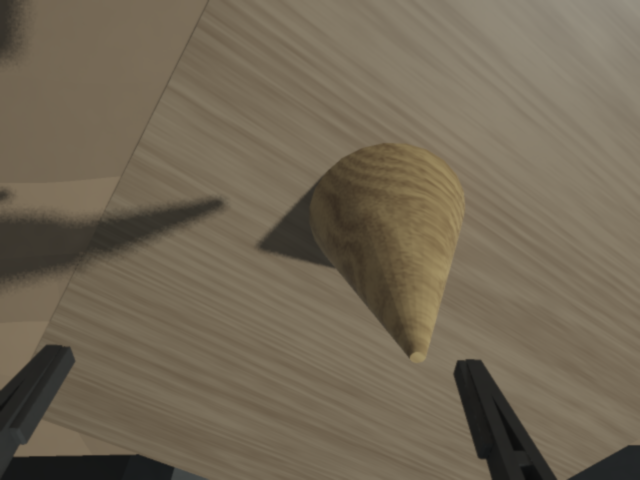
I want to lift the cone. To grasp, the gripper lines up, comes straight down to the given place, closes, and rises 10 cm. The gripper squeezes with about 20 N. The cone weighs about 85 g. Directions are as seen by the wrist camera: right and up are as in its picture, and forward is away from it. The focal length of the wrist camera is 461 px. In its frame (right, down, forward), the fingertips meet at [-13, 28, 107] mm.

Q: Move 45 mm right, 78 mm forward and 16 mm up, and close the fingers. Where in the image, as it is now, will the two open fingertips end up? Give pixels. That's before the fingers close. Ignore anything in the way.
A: [291, 265] and [510, 273]

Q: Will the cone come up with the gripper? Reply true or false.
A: true
